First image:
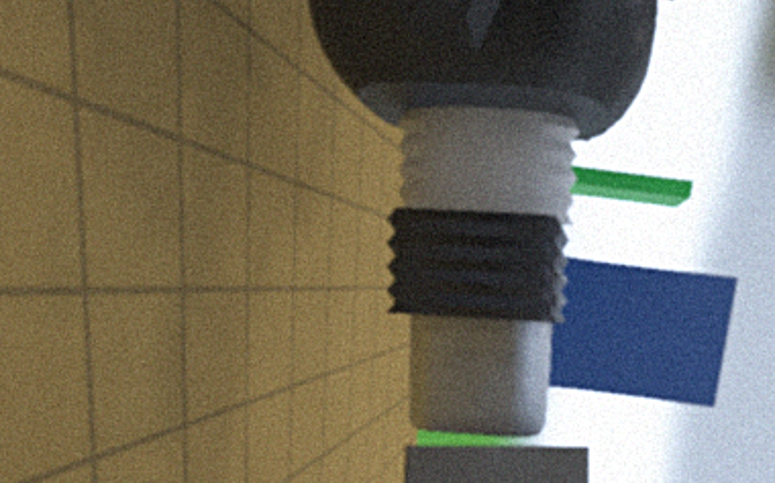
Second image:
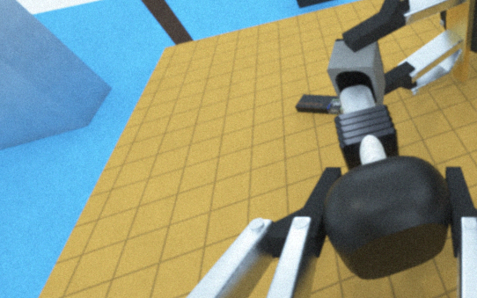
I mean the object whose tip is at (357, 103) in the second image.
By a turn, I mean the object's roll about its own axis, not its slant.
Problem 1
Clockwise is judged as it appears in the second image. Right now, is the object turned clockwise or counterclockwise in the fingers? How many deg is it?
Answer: Counterclockwise, 1°
